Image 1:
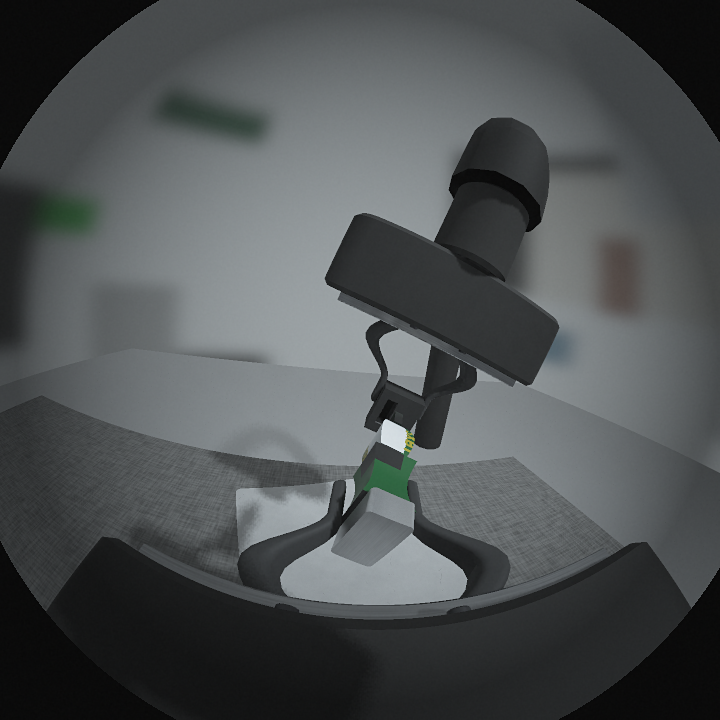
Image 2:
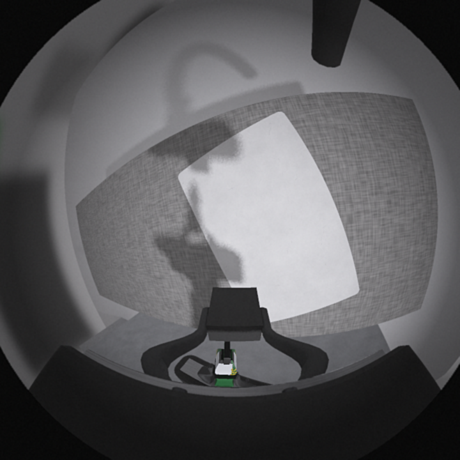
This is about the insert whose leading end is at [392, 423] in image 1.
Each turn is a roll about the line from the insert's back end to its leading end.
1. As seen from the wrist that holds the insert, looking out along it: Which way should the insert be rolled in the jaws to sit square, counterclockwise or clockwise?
Counterclockwise
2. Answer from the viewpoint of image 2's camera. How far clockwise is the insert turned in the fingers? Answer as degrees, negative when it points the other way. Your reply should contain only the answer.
-27
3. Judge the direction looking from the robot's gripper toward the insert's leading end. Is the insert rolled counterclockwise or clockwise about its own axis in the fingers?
Clockwise
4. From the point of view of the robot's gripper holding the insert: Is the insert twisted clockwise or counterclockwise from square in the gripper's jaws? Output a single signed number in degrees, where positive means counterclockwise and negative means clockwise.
-27
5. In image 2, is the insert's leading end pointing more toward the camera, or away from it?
Toward
